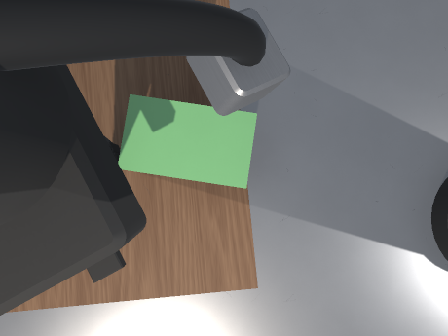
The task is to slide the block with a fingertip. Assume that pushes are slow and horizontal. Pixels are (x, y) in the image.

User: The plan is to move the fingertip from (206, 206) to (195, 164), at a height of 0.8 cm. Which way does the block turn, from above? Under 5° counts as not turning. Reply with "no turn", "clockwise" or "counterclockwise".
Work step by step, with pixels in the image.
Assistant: In the image, it goes mostly up.
The center of mass is at (190, 145).
The push's line passes through the center of mass.
Pushing up, through the center of mass, slides it with almost no turn.
Answer: no turn
